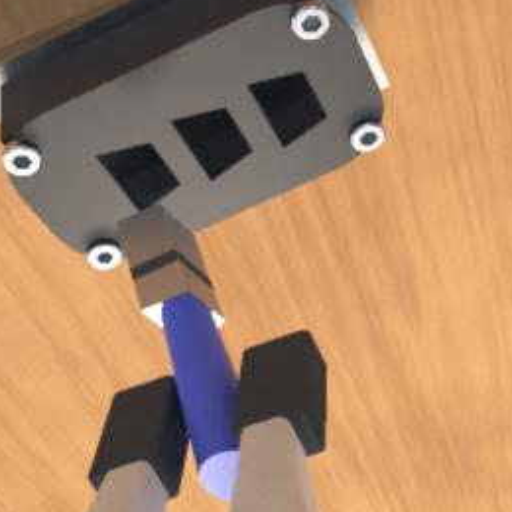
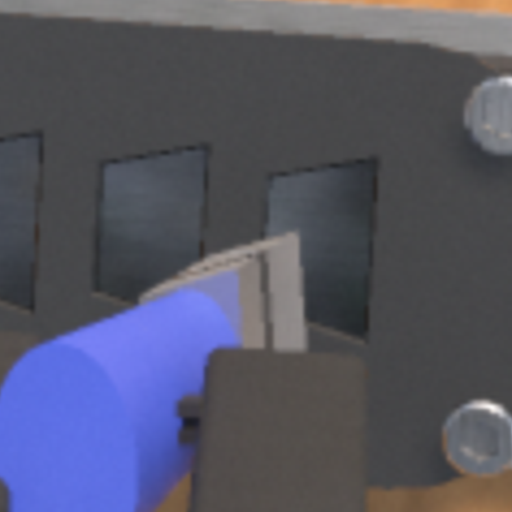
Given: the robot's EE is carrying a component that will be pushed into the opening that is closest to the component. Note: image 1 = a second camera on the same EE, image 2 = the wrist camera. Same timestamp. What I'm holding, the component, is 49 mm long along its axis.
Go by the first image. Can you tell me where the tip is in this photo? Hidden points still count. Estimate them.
[158, 230]

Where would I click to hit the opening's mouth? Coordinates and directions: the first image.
[142, 174]

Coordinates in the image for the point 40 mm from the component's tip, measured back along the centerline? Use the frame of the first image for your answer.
[222, 425]

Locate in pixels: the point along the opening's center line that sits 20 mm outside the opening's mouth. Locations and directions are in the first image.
[153, 255]

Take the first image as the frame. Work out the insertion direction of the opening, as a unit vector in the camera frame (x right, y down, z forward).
[-0.18, -0.69, 0.71]

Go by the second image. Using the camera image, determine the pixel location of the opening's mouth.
[316, 247]

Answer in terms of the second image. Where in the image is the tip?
[259, 316]

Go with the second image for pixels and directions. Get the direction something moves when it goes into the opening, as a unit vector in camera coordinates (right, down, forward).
[0.13, -0.08, 0.99]

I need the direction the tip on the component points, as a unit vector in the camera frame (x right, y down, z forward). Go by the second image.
[0.25, -0.05, 0.97]

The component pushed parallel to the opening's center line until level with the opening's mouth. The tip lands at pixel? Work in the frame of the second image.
[284, 274]

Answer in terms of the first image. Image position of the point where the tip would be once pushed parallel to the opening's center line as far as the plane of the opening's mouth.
[148, 159]

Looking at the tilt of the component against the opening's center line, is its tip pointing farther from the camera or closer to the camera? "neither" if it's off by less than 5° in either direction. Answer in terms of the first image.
neither

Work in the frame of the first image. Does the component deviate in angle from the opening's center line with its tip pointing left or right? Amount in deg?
left, 6°

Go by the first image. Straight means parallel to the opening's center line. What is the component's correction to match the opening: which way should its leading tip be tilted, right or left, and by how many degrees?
Right, 6 degrees

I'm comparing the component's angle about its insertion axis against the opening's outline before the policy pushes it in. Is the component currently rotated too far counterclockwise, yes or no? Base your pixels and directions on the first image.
Yes.

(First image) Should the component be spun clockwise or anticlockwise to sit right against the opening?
clockwise

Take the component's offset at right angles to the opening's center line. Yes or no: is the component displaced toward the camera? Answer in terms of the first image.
Yes

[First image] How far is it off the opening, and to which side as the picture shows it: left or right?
1 mm to the right

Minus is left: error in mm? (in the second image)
-3 mm

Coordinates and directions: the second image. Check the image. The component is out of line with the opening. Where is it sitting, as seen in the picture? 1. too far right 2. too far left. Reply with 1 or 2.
2
